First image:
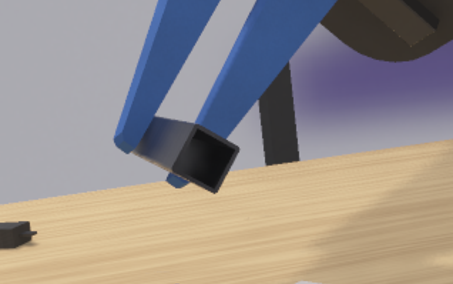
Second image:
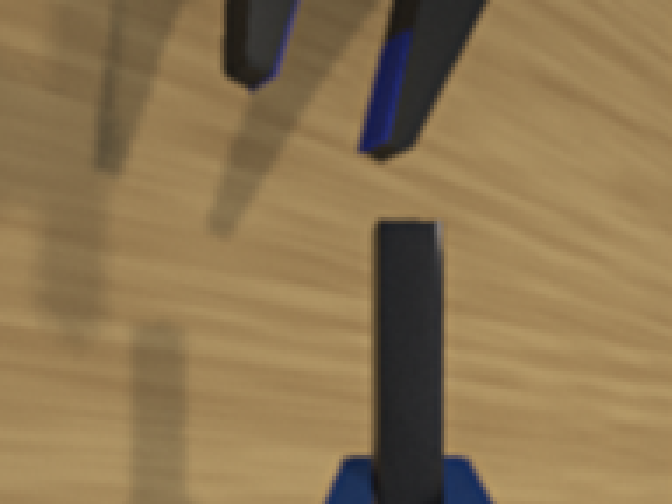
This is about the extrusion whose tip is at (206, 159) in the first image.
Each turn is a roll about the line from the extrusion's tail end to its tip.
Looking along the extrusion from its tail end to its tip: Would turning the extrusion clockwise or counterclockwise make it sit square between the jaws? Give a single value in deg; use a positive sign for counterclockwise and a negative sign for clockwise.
7
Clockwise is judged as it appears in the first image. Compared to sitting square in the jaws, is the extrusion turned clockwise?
No
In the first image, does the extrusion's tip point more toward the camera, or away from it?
Toward
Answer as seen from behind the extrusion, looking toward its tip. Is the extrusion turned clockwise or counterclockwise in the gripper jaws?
Clockwise
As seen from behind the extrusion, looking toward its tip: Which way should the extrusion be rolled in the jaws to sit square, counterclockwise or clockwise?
Counterclockwise
